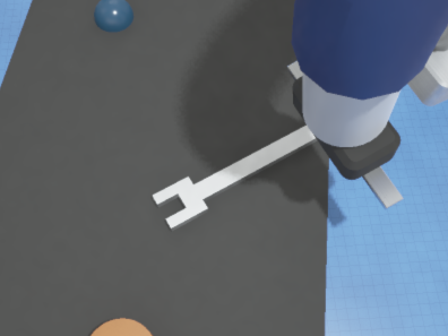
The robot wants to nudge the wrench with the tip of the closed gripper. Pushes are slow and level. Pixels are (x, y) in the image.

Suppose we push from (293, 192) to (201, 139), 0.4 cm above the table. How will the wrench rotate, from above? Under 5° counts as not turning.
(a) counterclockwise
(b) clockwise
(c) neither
a
